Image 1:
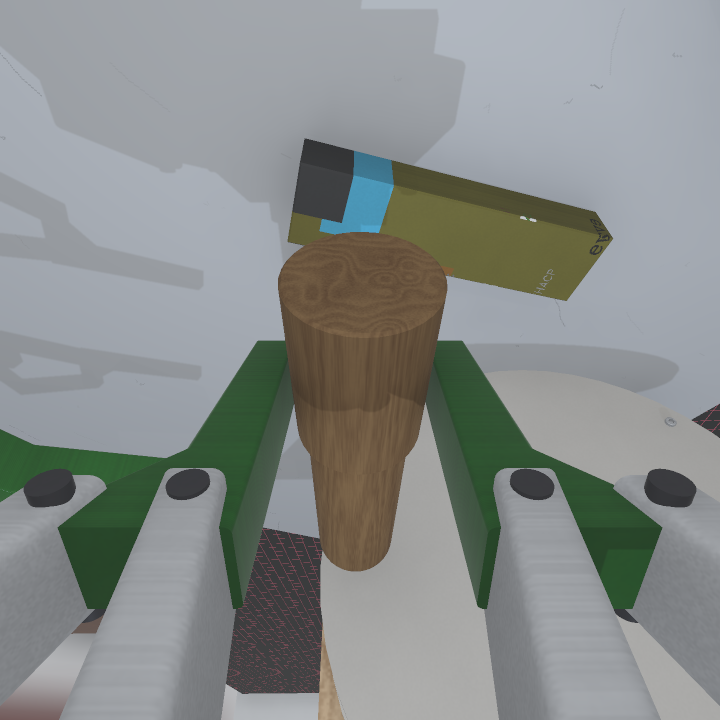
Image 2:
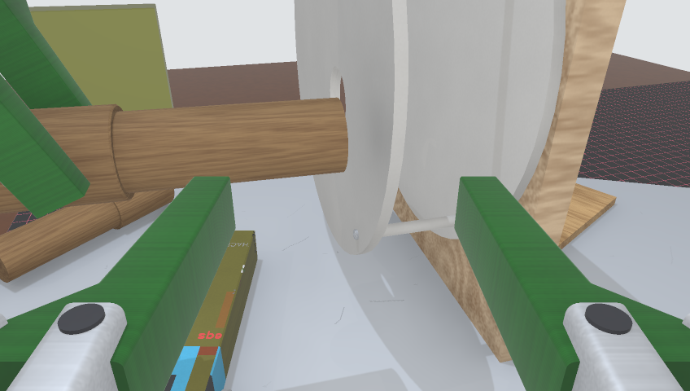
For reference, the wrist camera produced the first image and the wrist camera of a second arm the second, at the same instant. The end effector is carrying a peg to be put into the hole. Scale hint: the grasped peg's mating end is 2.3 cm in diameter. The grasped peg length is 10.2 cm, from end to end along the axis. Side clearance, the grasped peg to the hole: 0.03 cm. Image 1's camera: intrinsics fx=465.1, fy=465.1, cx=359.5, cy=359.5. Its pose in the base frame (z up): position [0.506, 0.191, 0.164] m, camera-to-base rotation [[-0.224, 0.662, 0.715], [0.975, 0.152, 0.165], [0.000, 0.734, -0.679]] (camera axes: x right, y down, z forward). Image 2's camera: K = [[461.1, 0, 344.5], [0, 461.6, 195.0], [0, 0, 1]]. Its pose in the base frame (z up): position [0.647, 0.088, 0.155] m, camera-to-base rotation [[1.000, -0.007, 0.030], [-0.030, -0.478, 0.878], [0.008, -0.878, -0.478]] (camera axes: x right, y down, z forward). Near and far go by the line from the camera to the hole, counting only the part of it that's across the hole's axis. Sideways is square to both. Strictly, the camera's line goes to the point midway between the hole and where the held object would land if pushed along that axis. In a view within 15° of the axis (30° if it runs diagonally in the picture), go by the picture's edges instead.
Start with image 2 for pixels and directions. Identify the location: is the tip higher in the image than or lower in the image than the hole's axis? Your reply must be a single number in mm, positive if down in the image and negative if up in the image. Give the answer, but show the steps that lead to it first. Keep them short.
Tip at [339, 135], hole at [337, 99]
Gap along the axis ≈ 13.0 mm
Pushed straight in, it lands at [379, 131]
Its miss has a component of 34.6 px down in the image
Scale that way ≈ 2.74 px/mm
Offset = 34.6 / 2.74 = 12.6 mm
Final answer: 12.6
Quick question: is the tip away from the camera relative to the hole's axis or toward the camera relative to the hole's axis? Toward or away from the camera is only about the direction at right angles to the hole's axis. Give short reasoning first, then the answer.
Image 2: tip at [339, 135], hole at [337, 99]
Image 1: tip at [355, 534], hole at [514, 532]
Let g be the gap along the axis, d the offset away from image 2's camera, and s the offset downward in image 2
s ≈ 12.6 mm
In image 2 it looks 0.2 mm out along the axis: 0.97 g + 0.23 d - 0.01 s = 0.2
In image 1 it looks -28.9 mm out along the axis: 0.47 g + 0.75 d + 0.46 s = -28.9
Solving: g = 13.3 mm, d = -54.6 mm
Final answer: Toward
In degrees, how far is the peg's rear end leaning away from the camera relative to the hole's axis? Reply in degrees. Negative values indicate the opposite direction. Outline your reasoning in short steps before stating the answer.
Tip at [339, 135]
50 mm back along its center line: [169, 149]
If it were straight, that would be at [169, 150]
The difference has a component of 0.4 px away from the camera
At about 0.47 px/mm, that's 0.4 / 0.47 = 0.9 mm
Its rear end leans asin(0.9 / 50) = 1° that way, so its tip points toward the camera
Final answer: 1
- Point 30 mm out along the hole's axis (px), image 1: [539, 492]
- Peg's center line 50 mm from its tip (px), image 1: [357, 450]
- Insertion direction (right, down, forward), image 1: [0.00, 0.68, 0.73]
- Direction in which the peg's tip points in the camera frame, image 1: [-0.02, 0.68, 0.73]
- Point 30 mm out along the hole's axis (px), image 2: [266, 104]
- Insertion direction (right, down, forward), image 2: [0.97, -0.11, 0.23]
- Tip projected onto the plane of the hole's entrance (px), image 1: [355, 549]
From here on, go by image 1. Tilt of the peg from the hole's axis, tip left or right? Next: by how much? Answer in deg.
Left, 1°
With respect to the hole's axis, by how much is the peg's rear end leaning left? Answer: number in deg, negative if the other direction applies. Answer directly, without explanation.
-1
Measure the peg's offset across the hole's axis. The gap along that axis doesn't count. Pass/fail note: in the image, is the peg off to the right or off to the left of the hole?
Off to the left
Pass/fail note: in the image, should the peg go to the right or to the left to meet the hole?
To the right
